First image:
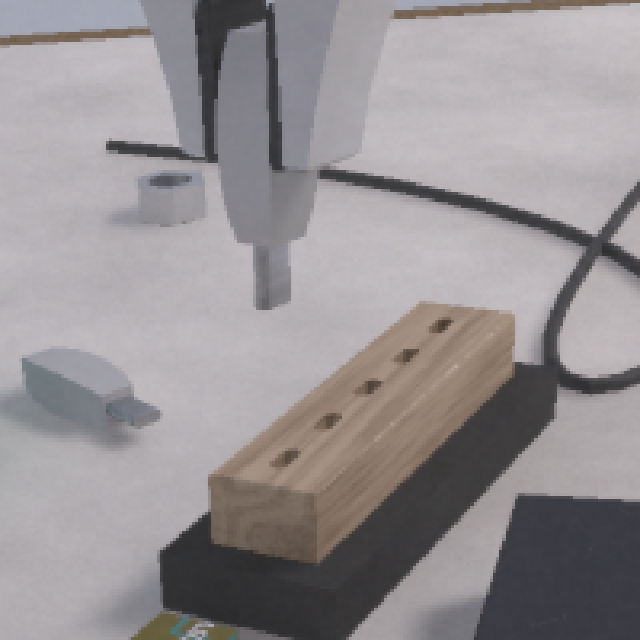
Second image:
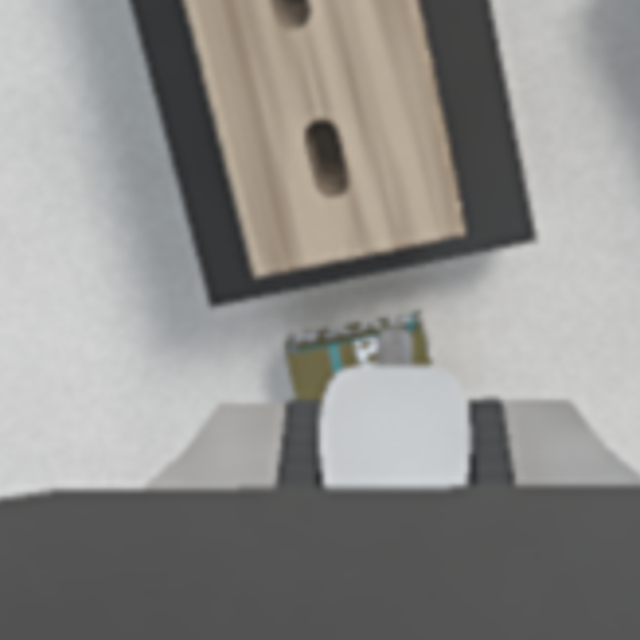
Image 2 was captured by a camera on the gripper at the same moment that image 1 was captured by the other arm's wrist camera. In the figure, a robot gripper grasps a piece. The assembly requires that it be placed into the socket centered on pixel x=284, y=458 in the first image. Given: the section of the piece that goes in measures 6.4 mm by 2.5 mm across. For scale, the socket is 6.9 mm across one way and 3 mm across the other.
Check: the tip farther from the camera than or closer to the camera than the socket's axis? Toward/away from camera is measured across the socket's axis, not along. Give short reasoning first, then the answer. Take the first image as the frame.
The first image: tip at [273, 304], socket at [284, 458]
The second image: tip at [394, 367], socket at [327, 158]
Let g be the gap along the axis, d the offset away from the first image's camera, and s the offset to the right in the first image
s ≈ -0.8 mm
In the first image it looks 21.1 mm out along the axis: 0.91 g + 0.42 d = 21.1
In the second image it looks 14.7 mm out along the axis: 0.3 g - 0.7 d - 0.65 s = 14.7
Solving: g = 27.2 mm, d = -8.6 mm
Final answer: closer

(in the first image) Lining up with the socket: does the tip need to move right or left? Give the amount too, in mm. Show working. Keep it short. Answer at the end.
Tip at [273, 304], socket at [284, 458]
Gap along the axis ≈ 27.3 mm
Pushed straight in, it lands at [280, 484]
Its miss has a component of 5.6 px left
Scale that way ≈ 6.77 px/mm
Offset = 5.6 / 6.77 = 0.8 mm
Final answer: 0.8 mm right

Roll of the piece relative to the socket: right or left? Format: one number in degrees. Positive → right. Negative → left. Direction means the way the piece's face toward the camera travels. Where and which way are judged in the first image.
-11

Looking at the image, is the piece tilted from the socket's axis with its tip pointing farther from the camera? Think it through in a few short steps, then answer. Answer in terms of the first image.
If it were straight, the piece would be seen about 70° from end-on
It's seen about 72° from end-on
Its back end leans 72 - 70 = 2° farther from the camera, so its tip points closer to the camera
Final answer: no

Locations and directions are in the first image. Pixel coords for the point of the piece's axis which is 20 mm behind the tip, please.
[268, 156]

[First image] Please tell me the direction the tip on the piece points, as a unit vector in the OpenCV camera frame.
[0.06, 0.85, 0.52]

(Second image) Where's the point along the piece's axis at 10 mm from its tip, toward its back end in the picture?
[394, 421]

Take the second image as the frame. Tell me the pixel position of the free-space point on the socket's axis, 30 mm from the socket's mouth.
[322, 289]

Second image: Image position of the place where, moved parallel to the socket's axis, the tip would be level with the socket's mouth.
[387, 239]
